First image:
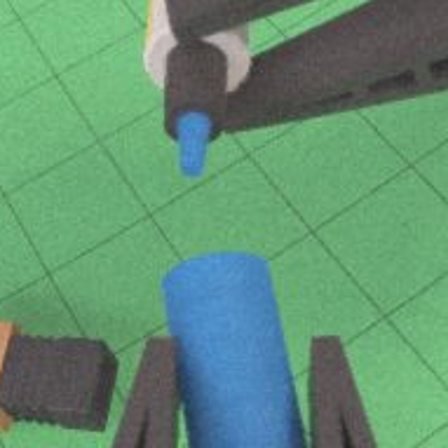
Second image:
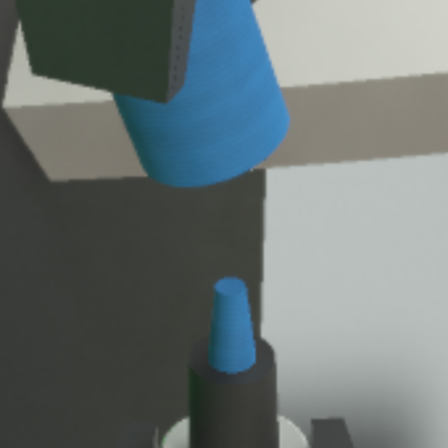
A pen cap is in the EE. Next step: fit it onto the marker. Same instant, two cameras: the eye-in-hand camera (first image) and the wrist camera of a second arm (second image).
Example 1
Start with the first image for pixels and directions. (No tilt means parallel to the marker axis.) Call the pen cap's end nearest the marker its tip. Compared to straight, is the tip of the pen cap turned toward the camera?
Yes
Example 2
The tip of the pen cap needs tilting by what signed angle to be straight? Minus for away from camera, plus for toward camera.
-13°
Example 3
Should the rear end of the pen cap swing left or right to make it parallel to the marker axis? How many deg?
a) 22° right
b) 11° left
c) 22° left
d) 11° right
b
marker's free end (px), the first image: [191, 170]
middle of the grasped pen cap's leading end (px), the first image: [215, 274]
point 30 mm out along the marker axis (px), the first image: [184, 329]
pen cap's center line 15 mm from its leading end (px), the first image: [233, 372]
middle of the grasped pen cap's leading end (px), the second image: [215, 139]
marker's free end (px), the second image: [230, 286]
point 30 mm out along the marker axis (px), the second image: [225, 35]
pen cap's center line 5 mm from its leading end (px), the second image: [199, 98]
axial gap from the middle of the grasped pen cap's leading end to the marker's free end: 20.5 mm
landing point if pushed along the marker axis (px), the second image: [219, 307]
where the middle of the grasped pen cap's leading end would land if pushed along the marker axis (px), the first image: [217, 169]
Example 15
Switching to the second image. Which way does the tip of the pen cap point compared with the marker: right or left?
Right
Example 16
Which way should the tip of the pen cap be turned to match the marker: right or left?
Left
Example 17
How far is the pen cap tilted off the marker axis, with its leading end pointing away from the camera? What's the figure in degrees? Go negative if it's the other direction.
5
